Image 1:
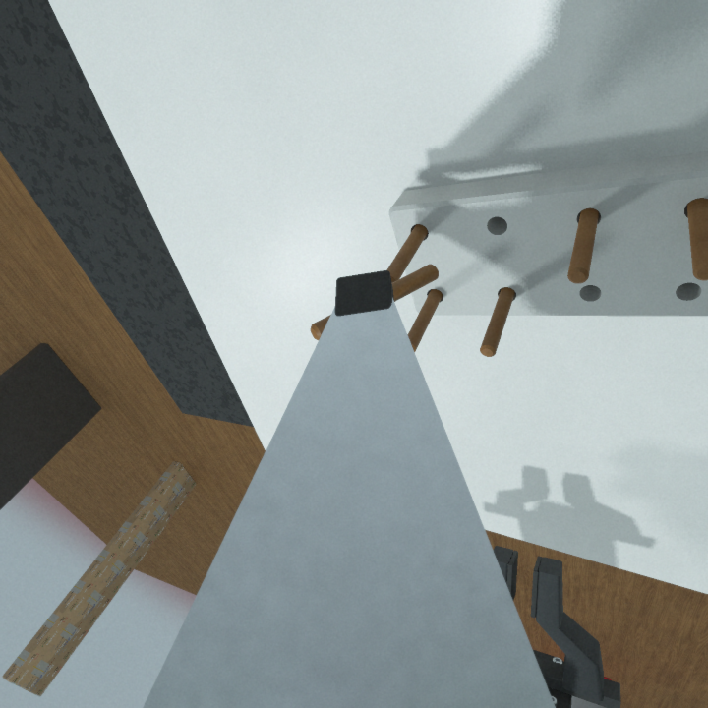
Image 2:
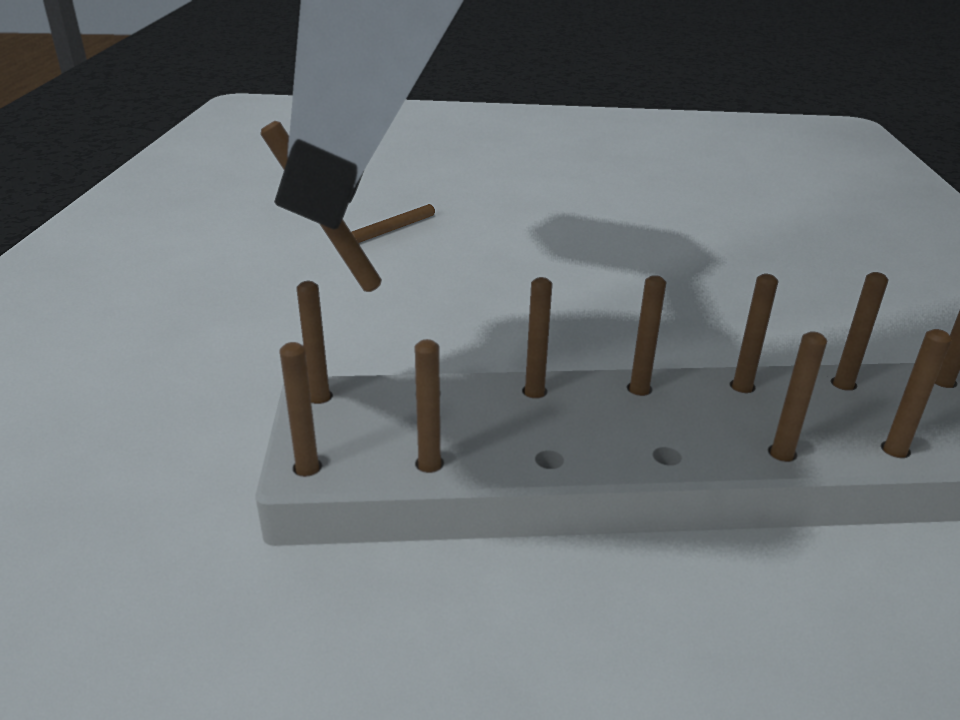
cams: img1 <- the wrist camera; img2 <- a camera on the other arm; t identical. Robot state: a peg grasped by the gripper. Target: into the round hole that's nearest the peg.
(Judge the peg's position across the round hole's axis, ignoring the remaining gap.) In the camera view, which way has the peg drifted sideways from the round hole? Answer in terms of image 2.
To the left
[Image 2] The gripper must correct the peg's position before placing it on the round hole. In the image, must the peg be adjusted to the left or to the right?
To the right
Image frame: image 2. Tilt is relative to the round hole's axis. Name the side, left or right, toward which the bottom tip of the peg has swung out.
right
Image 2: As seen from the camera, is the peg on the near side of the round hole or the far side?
far
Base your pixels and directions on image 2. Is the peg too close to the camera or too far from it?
Too far
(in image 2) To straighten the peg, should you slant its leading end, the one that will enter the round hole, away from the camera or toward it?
away
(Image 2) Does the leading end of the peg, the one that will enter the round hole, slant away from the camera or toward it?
toward
